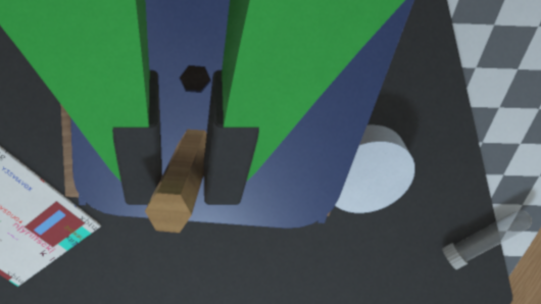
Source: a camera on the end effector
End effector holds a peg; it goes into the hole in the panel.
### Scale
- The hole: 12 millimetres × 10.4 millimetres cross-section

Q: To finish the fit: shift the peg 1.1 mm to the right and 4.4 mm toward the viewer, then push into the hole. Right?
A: No. Tilt the peg's tail end 8° to the right and 15° away from the viewer, pivoting on its tip. Twist it 5° clockwise, as seen from its tail end. Then make that move, and slide it straight in.
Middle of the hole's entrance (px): (195, 79)
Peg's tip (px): (195, 144)
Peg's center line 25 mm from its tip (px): (184, 171)
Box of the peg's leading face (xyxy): [179, 129, 211, 159]
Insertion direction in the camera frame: [0.00, -0.68, 0.73]
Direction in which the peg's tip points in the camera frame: [0.16, -0.46, 0.87]
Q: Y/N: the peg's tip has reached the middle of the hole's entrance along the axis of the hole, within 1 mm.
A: No
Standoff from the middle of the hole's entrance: 36.9 mm
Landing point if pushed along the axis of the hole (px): (192, 90)
